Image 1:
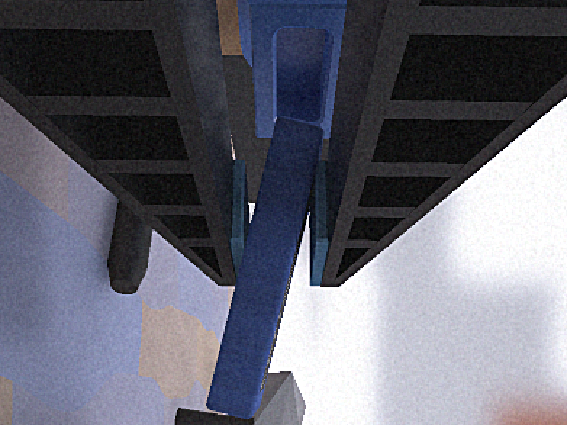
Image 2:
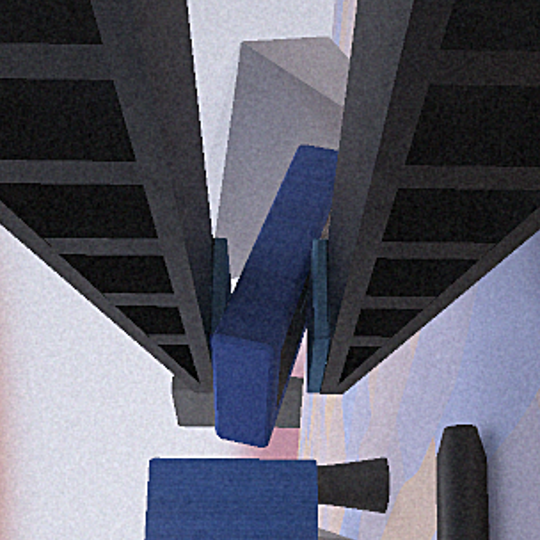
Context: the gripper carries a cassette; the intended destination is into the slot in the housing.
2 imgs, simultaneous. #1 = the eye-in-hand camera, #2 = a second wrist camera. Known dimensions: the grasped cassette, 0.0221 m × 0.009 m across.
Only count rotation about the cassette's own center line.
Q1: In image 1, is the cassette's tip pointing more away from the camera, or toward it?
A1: away
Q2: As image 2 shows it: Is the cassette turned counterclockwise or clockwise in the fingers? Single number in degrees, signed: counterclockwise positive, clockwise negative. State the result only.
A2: -2.3
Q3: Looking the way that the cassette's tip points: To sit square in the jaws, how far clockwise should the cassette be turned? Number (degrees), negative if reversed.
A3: 2.3
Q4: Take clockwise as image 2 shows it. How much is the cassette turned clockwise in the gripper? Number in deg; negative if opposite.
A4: 2.3
